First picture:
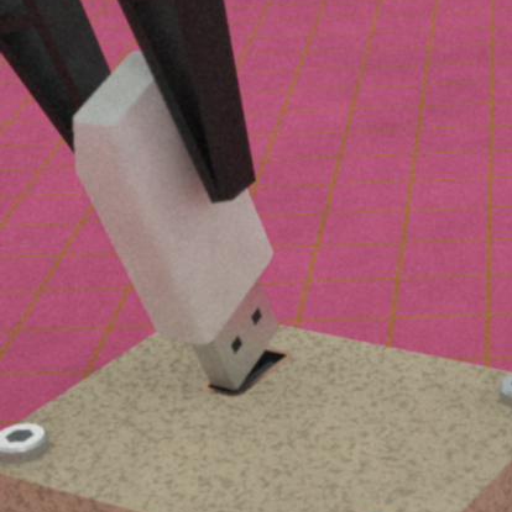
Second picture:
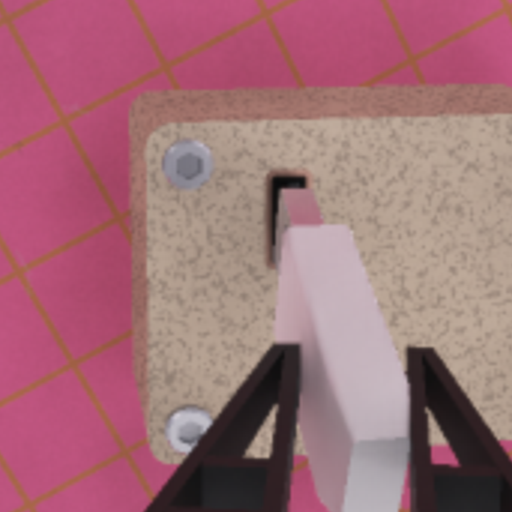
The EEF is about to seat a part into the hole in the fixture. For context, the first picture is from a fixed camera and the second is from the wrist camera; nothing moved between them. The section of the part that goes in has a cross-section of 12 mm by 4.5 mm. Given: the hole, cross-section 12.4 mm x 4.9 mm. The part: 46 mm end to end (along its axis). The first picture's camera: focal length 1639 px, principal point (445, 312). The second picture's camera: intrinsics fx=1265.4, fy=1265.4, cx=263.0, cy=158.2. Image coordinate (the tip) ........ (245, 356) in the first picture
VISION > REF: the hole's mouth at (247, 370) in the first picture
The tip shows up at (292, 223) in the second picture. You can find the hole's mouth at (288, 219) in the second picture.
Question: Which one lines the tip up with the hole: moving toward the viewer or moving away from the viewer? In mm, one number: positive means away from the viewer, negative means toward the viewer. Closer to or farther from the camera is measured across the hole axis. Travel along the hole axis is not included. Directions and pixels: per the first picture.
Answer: 0.1
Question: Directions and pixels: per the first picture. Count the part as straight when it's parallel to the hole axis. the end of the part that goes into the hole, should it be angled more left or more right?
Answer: left
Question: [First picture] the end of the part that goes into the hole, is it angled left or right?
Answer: right
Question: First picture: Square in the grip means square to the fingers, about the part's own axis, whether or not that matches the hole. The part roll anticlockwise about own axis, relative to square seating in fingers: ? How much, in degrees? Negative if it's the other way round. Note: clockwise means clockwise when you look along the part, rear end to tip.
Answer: -6
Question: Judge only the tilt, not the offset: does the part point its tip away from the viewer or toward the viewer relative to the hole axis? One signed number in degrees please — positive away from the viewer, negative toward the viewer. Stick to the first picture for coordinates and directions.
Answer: 17
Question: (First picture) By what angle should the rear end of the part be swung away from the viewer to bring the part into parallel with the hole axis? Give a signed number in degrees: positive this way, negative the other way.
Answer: 17
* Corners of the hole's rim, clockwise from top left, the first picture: (205, 387), (258, 348), (288, 354), (235, 394)
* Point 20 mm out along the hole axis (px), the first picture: (231, 235)
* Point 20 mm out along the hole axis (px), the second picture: (321, 259)
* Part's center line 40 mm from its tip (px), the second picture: (361, 439)
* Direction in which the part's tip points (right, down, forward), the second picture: [-0.17, -0.55, 0.82]
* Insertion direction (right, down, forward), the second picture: [-0.18, -0.20, 0.96]
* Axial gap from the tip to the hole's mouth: 2.3 mm
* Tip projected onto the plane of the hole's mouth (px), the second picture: (289, 219)
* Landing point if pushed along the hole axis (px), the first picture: (247, 371)
